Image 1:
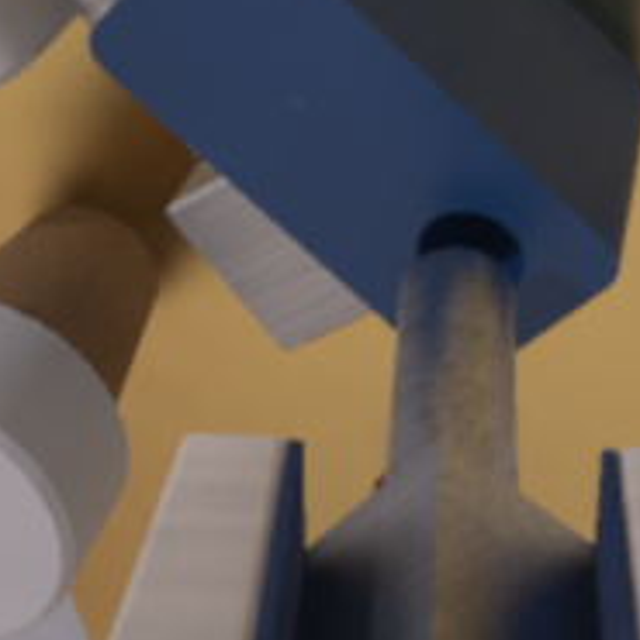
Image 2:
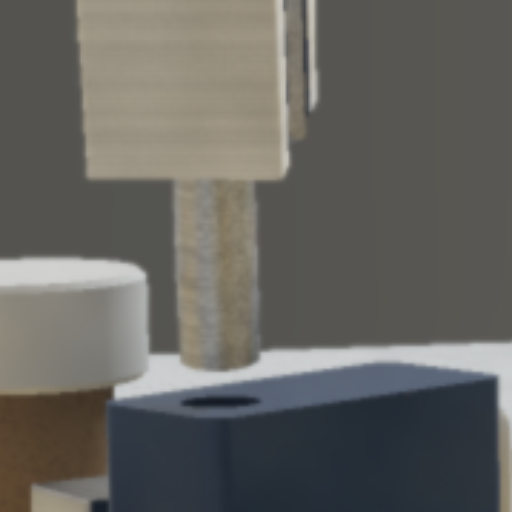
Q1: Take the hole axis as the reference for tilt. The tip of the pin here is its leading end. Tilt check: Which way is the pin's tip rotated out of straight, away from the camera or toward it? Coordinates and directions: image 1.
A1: The tip is rotated 4° away from the camera.
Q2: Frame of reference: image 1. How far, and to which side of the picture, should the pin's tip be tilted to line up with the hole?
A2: 11° to the right
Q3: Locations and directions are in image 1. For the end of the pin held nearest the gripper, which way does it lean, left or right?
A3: right
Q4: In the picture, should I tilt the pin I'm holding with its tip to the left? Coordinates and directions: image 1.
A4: No
